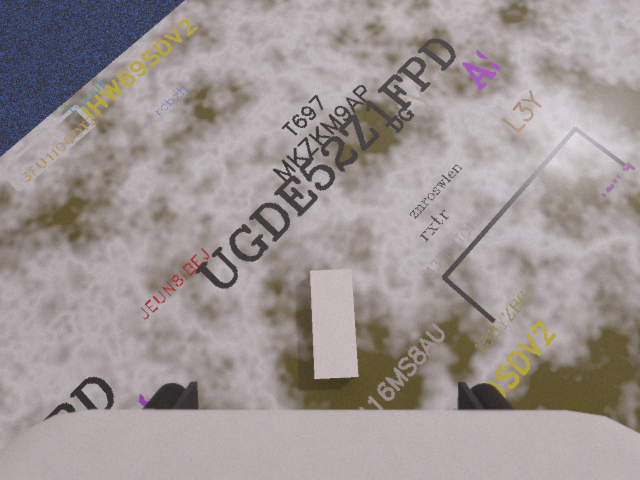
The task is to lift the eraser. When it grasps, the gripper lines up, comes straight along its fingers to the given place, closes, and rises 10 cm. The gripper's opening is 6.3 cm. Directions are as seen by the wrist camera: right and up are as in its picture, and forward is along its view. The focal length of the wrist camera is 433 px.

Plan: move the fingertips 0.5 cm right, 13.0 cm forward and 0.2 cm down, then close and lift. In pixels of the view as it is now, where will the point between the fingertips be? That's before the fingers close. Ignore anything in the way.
(331, 320)

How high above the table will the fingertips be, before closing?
2.0 cm

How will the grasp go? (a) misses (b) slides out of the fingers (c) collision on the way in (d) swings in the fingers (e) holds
a

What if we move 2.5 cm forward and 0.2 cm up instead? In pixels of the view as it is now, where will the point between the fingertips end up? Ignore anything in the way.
(325, 370)

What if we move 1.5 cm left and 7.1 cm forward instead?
(288, 341)
